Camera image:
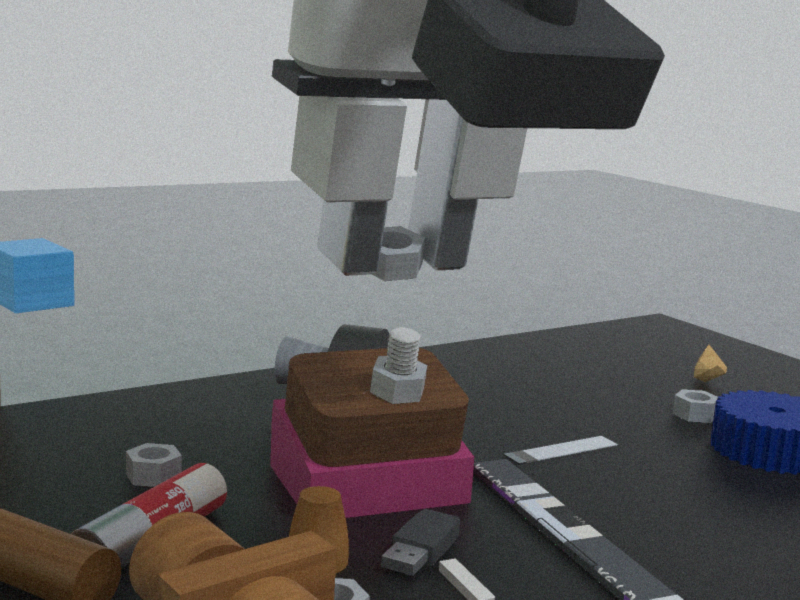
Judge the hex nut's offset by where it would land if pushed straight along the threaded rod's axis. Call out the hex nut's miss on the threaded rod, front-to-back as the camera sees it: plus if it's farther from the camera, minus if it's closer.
-24 mm
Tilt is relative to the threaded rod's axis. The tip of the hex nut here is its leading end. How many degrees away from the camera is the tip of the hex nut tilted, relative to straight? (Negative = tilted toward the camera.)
7°
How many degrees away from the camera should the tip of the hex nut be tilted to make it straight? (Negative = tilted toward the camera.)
-7°
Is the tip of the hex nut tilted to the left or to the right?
The tip is tilted to the right.
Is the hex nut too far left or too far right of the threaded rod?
left
